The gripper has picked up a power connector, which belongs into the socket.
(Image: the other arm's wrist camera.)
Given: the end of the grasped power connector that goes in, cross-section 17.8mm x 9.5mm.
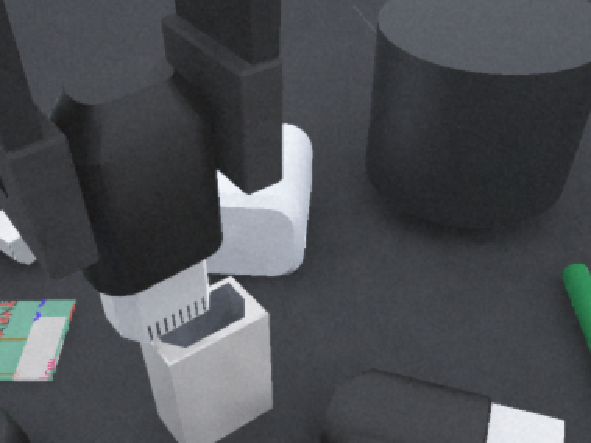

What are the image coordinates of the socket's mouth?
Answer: (201, 316)

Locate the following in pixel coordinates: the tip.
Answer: (164, 311)

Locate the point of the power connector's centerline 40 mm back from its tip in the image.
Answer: (124, 104)

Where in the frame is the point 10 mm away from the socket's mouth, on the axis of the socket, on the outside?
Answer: (195, 277)

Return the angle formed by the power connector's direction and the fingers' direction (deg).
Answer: 0°

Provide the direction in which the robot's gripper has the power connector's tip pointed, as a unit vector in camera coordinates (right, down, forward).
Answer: [0.02, 0.68, 0.74]

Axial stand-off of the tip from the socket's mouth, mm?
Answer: 5.4 mm

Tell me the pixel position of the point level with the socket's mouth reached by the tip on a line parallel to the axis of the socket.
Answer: (168, 332)

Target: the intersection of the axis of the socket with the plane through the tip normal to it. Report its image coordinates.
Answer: (198, 296)

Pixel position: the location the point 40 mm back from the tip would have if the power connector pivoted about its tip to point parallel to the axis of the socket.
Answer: (121, 101)

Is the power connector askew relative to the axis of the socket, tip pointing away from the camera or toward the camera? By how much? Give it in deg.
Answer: away, 1°

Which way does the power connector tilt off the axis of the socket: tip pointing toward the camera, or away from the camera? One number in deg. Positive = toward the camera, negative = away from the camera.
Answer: -1

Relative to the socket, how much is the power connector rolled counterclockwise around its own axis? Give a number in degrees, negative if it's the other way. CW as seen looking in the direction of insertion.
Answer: 2

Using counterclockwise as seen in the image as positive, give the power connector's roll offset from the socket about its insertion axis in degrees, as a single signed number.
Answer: 2

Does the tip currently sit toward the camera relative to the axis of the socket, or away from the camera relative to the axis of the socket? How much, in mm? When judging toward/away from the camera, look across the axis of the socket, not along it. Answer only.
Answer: toward, 2.4 mm
